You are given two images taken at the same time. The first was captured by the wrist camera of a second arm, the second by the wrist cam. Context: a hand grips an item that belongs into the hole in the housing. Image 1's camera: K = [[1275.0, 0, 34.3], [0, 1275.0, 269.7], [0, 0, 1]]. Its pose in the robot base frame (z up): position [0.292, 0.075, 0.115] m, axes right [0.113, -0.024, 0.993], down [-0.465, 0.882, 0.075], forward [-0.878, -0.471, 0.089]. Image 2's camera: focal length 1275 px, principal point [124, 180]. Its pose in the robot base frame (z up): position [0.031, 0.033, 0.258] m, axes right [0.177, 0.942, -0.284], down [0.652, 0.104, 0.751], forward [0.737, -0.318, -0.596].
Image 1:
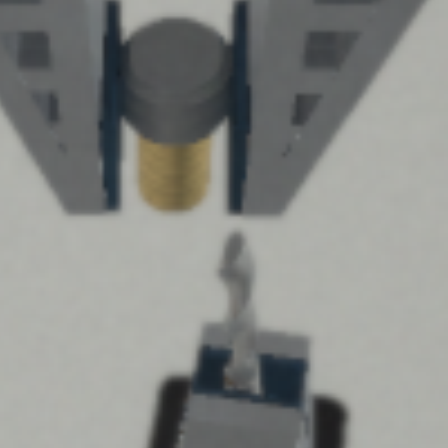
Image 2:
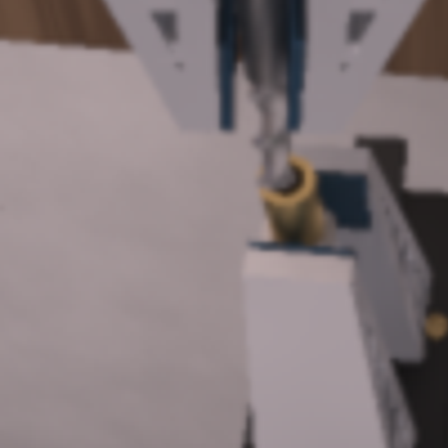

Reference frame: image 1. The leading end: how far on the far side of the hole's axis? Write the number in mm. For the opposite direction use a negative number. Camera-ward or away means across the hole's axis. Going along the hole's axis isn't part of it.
-0.8
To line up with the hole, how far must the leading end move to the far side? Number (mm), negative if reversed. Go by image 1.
0.8
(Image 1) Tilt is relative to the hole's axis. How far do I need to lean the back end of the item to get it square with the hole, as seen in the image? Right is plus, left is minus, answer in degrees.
-5.4°
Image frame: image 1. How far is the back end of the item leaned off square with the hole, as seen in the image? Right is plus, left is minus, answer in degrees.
5.4°
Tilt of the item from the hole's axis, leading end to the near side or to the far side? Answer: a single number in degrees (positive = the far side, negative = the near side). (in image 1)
6.3
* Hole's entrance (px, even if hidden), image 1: [173, 182]
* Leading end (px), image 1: [233, 246]
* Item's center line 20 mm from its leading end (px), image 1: [239, 332]
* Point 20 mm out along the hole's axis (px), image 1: [172, 265]
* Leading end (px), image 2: [274, 181]
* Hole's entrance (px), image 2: [285, 179]
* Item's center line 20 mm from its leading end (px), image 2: [269, 113]
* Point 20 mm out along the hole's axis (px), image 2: [266, 103]
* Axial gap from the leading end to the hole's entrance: 12.7 mm
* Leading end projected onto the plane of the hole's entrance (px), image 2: [286, 226]
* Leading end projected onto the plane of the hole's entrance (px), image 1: [239, 192]
